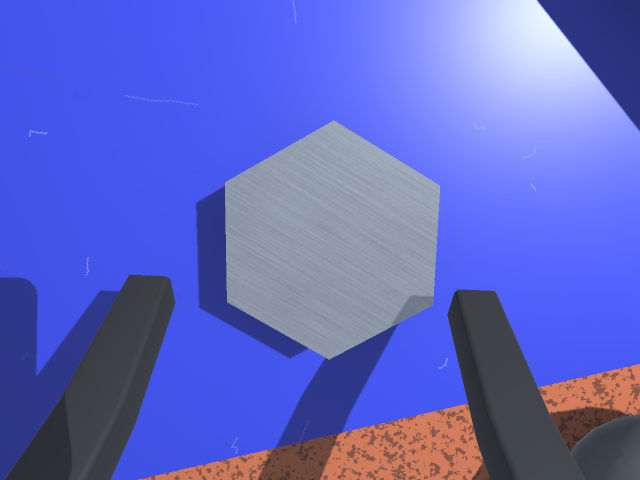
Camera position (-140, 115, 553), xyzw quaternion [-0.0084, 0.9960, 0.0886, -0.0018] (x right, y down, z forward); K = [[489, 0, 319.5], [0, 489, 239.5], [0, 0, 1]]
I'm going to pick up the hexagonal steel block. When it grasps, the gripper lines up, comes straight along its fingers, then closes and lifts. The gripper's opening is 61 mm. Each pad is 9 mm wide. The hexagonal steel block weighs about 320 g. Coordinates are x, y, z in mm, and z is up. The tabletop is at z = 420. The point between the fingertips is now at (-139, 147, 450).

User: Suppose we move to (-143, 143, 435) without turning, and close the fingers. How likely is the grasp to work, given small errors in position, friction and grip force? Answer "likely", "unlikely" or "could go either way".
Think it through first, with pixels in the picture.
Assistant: Open fingertips: (206, 259) and (452, 270)
Their height above the table: 15 mm
Way in: clear.
The fingers overlap it by 7 mm from their tips.
Width at the pads: 50 mm
Once gripped, the pads press on it head-on.
Weight: about 320 g
Center of mass: (330, 238)
The pads can hold that.
Answer: likely
